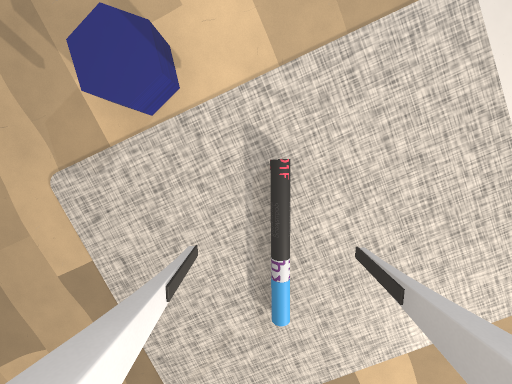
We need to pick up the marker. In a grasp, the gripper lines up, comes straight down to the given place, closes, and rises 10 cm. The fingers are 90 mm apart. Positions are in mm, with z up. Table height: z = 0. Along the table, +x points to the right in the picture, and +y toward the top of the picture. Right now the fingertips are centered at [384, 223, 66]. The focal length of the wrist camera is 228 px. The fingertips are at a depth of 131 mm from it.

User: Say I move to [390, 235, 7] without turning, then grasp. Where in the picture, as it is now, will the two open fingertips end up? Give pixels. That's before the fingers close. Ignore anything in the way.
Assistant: [224, 208] and [334, 209]

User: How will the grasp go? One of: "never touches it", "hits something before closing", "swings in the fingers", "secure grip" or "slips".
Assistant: secure grip
